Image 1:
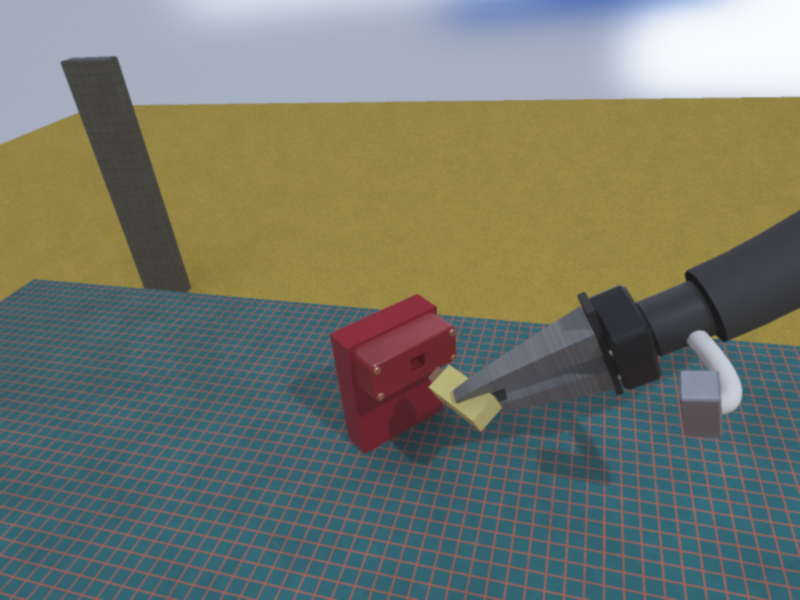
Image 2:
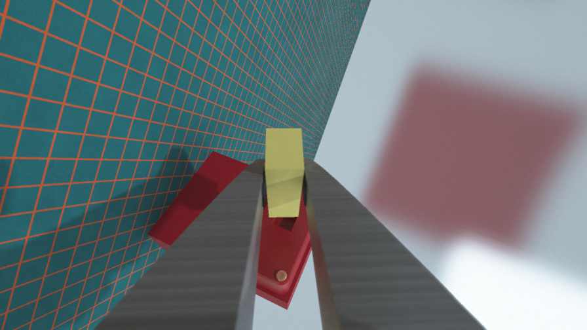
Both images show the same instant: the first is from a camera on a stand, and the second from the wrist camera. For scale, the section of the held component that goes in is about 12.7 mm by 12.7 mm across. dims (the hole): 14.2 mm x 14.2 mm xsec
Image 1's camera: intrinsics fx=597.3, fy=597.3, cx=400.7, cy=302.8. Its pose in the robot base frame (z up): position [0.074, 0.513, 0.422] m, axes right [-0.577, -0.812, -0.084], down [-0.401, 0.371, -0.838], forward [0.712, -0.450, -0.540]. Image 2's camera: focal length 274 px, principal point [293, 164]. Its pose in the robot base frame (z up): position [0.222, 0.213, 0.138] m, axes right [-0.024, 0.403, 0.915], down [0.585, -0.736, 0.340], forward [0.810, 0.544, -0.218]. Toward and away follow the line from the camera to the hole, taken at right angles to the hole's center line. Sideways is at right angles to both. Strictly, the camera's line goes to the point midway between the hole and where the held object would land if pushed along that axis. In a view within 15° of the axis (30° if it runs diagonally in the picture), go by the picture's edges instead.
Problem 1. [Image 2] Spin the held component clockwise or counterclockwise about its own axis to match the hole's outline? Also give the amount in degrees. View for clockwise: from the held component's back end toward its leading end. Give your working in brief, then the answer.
Across its leading end, its midline runs from [274, 205] to [292, 205]
Matched to the hole, that would run from [275, 202] to [291, 209]
So it's rolled about 26° counterclockwise
Answer: 26° clockwise
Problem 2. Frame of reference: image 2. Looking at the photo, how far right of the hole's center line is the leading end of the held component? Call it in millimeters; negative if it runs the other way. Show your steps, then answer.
Leading end at [283, 205], hole at [285, 218]
Gap along the axis ≈ 22.5 mm
Pushed straight in, it lands at [283, 219]
Its miss has a component of 2.1 px left
Scale that way ≈ 1.37 px/mm
Offset = 2.1 / 1.37 = 1.5 mm
Answer: -1.5
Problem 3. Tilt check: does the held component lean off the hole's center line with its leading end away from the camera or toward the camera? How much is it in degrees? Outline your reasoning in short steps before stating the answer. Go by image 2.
Leading end at [283, 205]
50 mm back along its center line: [283, 162]
If it were straight, that would be at [282, 160]
The difference has a component of 1.8 px toward the camera
At about 1.57 px/mm, that's 1.8 / 1.57 = 1.1 mm
Its back end leans asin(1.1 / 50) = 1° that way, so its leading end points away from the camera
Answer: 1° away
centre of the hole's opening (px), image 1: [418, 363]
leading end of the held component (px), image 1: [435, 376]
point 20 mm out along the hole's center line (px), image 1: [432, 374]
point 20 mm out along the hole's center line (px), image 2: [285, 205]
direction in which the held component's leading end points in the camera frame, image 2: [-0.04, 0.57, 0.82]
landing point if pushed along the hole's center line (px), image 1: [419, 363]
